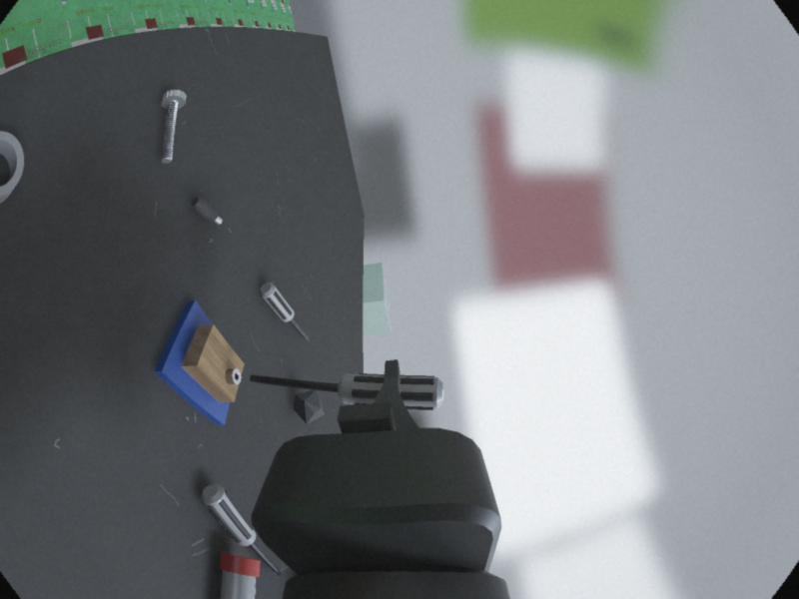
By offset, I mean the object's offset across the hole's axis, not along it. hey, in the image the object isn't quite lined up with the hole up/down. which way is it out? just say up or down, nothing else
down
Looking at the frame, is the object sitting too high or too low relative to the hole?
Too low
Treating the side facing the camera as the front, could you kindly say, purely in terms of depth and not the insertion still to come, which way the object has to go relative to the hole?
Toward the front
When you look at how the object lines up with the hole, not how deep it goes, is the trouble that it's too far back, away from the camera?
Yes
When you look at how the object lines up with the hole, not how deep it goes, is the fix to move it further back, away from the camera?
No
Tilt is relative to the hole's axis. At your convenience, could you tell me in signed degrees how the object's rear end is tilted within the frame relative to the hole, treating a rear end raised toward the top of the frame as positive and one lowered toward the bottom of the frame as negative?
-8°
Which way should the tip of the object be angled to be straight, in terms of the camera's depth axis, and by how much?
Toward the camera, 6°
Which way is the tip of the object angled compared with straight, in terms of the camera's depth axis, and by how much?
Away from the camera, 6°
